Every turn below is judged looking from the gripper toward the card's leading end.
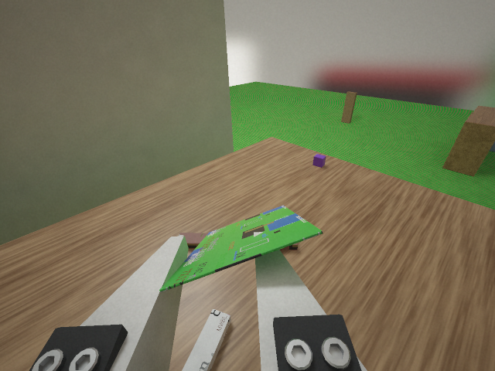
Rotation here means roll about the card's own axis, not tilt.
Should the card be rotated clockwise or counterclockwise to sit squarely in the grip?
clockwise
